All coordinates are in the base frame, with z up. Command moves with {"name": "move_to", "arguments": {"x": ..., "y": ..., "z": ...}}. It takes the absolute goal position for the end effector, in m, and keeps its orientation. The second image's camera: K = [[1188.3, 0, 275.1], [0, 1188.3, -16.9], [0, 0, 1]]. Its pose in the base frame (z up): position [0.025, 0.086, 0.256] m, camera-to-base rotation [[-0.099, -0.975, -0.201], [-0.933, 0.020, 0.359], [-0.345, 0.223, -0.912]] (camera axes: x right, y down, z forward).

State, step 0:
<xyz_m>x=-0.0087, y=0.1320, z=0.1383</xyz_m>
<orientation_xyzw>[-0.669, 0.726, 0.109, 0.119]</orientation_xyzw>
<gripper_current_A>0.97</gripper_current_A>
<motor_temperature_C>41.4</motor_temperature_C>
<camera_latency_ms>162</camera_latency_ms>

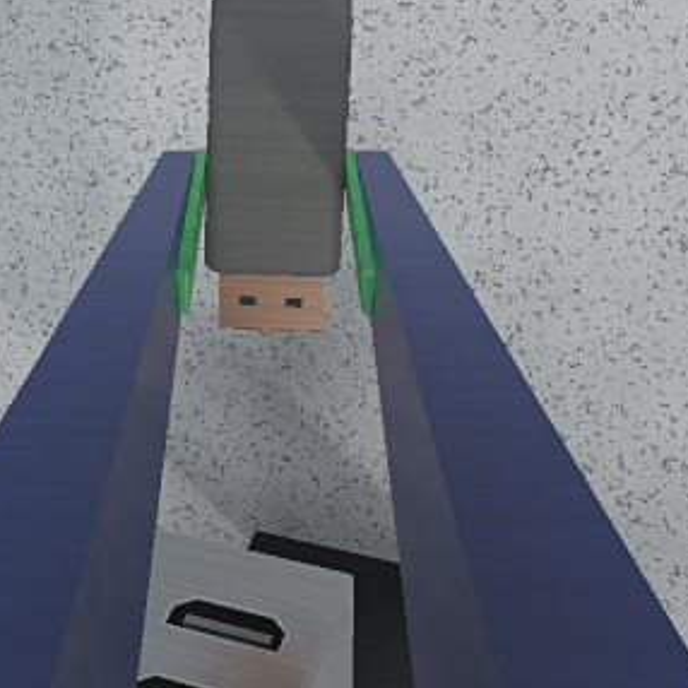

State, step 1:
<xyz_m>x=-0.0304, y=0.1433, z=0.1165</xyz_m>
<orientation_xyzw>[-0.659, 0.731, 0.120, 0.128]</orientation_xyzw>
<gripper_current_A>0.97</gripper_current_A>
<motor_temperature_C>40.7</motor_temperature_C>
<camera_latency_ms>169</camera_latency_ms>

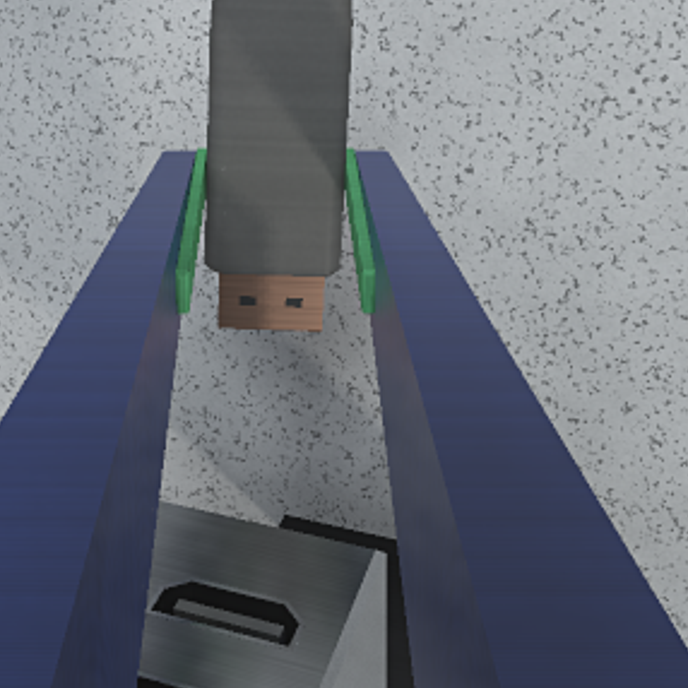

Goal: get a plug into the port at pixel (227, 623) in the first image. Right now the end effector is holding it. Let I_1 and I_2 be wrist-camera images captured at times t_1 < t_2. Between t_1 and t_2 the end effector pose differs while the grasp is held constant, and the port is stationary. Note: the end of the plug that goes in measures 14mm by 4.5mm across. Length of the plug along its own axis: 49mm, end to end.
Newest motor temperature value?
40.7 C
